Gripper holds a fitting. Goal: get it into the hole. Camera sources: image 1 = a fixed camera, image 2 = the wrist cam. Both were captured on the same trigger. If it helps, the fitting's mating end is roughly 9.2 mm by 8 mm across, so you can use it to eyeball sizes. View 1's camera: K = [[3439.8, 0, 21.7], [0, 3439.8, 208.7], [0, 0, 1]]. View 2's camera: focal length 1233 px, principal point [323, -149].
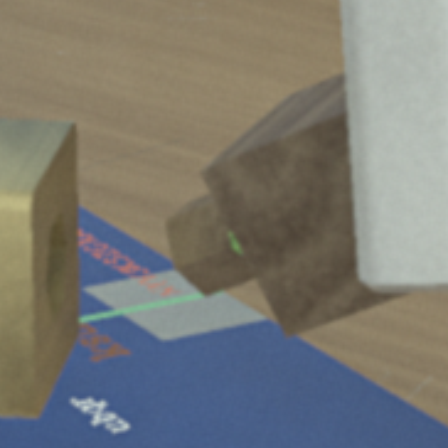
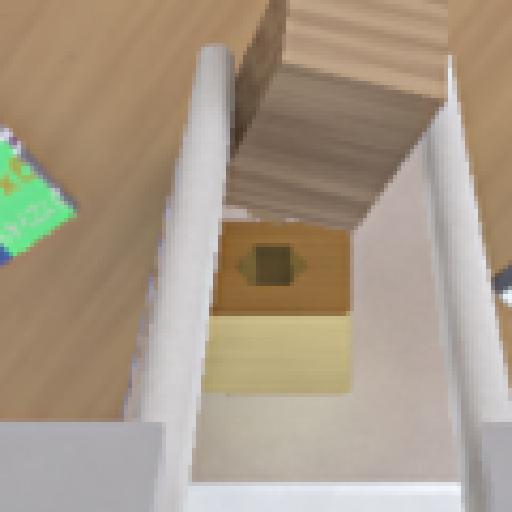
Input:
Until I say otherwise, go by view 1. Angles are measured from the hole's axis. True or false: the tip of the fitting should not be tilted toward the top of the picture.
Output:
False

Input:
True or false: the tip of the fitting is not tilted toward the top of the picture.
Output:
True

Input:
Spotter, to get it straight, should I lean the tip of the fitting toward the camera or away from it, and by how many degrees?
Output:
Toward the camera, 27°

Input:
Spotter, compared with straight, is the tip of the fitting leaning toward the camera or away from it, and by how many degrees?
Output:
Away from the camera, 27°

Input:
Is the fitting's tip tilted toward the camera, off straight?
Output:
No.

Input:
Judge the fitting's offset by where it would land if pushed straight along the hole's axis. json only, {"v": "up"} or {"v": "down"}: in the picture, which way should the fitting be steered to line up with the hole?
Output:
{"v": "down"}

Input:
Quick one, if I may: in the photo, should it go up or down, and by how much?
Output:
Down, 2.1 mm
